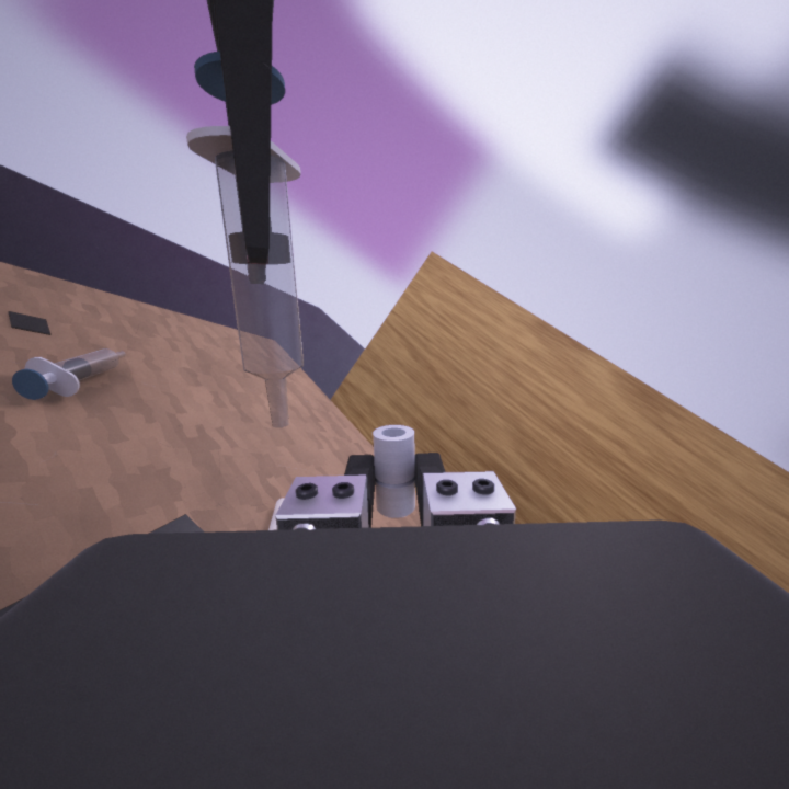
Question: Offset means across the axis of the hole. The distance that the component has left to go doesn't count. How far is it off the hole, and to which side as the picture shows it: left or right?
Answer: 33 mm to the left
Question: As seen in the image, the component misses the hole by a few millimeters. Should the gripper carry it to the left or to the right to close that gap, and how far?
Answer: To the right, 33 mm
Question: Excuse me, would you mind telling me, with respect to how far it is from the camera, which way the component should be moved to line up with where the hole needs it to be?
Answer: Farther from the camera
